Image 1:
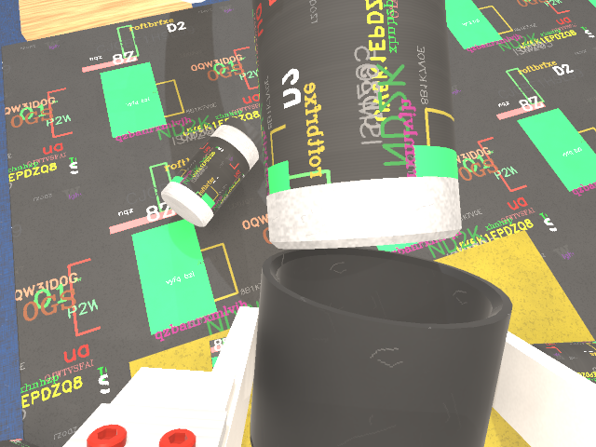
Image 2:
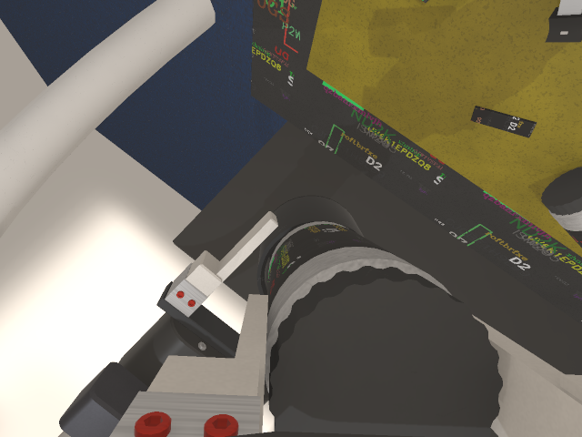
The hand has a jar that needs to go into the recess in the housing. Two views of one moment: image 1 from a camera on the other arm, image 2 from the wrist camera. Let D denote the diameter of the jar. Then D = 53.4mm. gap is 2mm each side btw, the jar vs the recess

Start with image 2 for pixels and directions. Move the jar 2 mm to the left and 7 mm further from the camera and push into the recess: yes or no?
No. Tilt the jar's tail end 4° to the left and 13° further from the camera, pivoting on its leading end. Then make that move, and push it straight in.
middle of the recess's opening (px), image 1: [379, 275]
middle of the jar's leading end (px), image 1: [362, 241]
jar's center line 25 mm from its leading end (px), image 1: [355, 155]
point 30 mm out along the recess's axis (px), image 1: [394, 166]
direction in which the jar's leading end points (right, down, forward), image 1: [0.07, 1.00, 0.00]
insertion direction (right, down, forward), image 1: [-0.09, 0.98, 0.18]
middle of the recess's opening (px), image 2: [317, 277]
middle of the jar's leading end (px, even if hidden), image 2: [320, 272]
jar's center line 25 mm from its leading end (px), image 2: [328, 286]
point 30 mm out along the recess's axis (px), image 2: [324, 309]
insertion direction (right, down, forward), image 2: [-0.03, -0.34, 0.94]
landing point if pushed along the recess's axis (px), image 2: [319, 265]
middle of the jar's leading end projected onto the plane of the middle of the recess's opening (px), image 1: [358, 267]
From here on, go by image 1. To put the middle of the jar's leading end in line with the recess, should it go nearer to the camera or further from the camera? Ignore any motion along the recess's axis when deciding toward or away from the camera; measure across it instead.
nearer
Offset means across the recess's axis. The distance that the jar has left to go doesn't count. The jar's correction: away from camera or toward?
Toward the camera.
